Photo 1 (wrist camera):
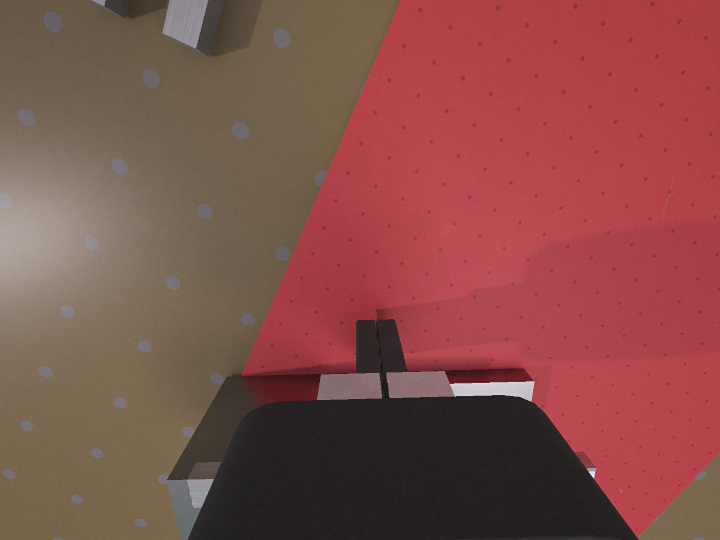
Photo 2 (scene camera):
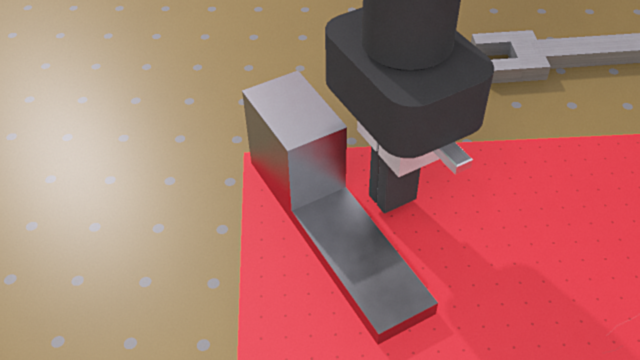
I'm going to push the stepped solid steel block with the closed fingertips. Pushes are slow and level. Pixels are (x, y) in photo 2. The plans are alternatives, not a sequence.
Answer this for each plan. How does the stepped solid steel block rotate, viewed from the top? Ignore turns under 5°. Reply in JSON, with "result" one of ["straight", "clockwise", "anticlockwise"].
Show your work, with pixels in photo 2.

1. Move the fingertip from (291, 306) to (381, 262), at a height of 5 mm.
Center of mass: (309, 171)
Looking along the push, its line passes 61 mm right of the center of mass.
Pushing on the right turns it counterclockwise.
Answer: {"result": "anticlockwise"}

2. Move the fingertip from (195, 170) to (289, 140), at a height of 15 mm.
Center of mass: (309, 171)
Looking along the push, its line passes 35 mm left of the center of mass.
Pushing on the left turns it clockwise.
Answer: {"result": "clockwise"}

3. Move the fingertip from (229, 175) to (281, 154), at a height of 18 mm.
Center of mass: (309, 171)
Looking along the push, its line passes 23 mm left of the center of mass.
Pushing on the left turns it clockwise.
Answer: {"result": "clockwise"}

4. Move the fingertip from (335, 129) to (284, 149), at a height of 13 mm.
Center of mass: (309, 171)
Looking along the push, its line passes 31 mm right of the center of mass.
Pushing on the right turns it counterclockwise.
Answer: {"result": "anticlockwise"}

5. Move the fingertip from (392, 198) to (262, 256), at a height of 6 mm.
Center of mass: (309, 171)
Looking along the push, its line passes 27 mm left of the center of mass.
Pushing on the left turns it clockwise.
Answer: {"result": "clockwise"}

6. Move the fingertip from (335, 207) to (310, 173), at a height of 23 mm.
Center of mass: (309, 171)
The line of the push goes through the center of mass.
That leaves almost no lever to turn it.
Answer: {"result": "straight"}
